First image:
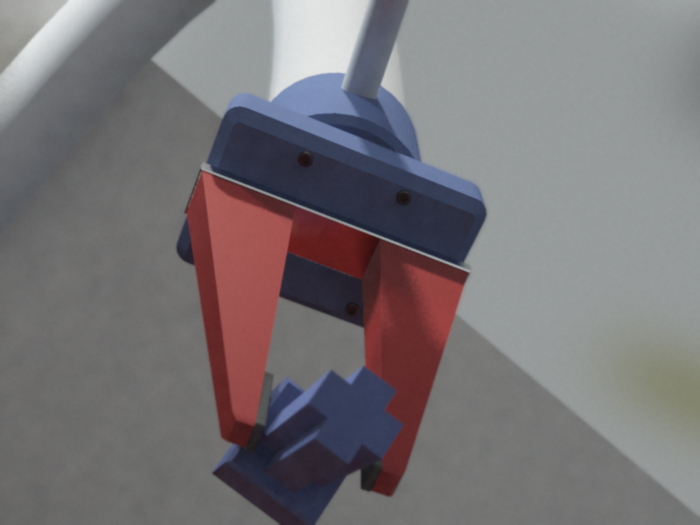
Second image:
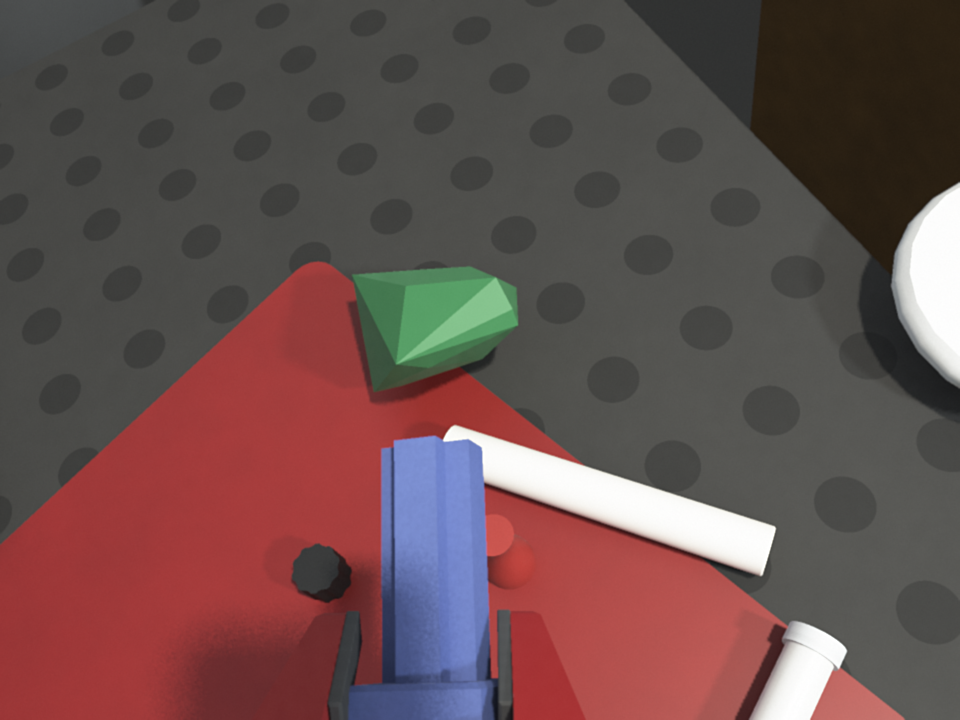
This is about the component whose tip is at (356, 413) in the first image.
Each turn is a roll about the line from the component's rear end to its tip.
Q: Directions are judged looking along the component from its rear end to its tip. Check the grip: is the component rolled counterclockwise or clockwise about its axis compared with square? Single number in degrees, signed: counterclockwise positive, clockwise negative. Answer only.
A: 18
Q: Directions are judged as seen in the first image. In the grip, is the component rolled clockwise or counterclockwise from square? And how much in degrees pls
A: 18° clockwise
